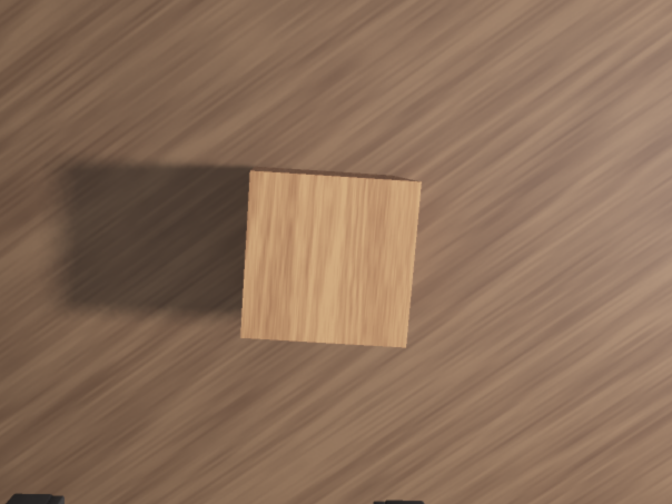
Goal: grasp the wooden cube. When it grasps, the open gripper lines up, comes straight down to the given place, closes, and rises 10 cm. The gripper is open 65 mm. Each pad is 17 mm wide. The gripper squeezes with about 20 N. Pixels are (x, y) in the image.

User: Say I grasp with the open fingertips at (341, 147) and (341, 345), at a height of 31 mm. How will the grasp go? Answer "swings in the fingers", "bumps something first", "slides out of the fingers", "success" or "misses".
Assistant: success
